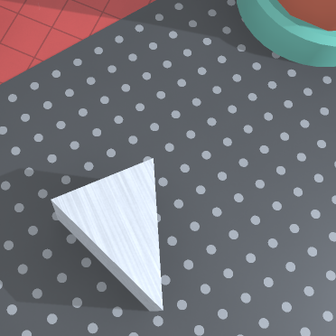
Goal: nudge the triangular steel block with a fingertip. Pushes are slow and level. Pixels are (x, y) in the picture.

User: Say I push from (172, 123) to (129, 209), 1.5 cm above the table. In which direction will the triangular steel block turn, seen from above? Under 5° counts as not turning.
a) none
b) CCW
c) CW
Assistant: a
